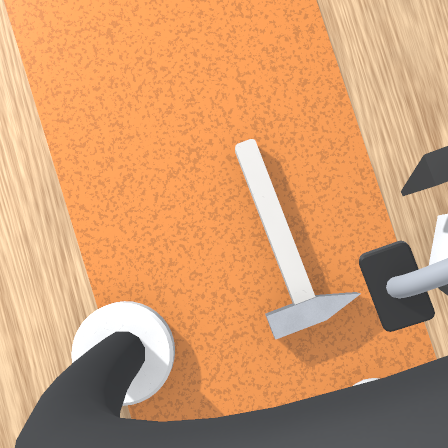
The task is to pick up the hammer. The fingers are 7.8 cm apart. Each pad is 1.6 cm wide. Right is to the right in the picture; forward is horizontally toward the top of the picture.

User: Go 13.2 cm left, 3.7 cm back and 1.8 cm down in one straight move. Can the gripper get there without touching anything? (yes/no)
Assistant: yes
